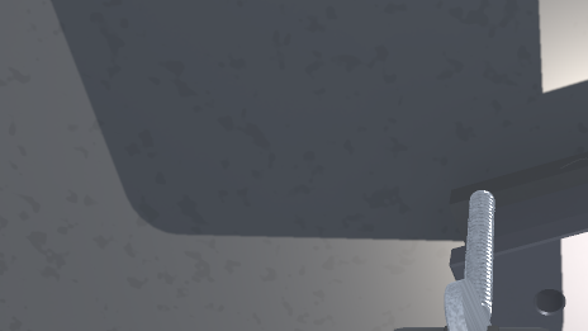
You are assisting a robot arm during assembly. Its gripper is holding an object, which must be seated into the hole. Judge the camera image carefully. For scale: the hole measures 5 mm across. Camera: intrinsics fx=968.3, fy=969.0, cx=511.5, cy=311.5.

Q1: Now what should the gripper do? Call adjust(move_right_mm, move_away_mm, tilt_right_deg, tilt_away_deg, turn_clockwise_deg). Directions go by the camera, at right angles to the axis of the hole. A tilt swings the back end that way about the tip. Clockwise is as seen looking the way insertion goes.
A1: adjust(11.6, 23.0, -1, -3, 0)
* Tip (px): x=482, y=200
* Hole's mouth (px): x=549, y=301
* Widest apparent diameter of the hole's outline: 29 px
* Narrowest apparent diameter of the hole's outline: 23 px
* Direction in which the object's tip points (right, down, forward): [0.00, -0.61, 0.79]
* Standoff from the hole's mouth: 6.6 mm
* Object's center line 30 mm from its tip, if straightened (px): x=470, y=311
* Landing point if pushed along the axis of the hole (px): x=484, y=180
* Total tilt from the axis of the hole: 3 degrees
